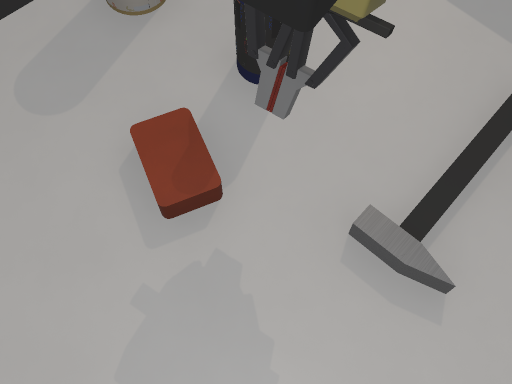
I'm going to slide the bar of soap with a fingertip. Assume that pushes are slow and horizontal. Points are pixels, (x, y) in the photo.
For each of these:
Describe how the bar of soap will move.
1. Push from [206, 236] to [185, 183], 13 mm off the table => It slides along with almost no turn.
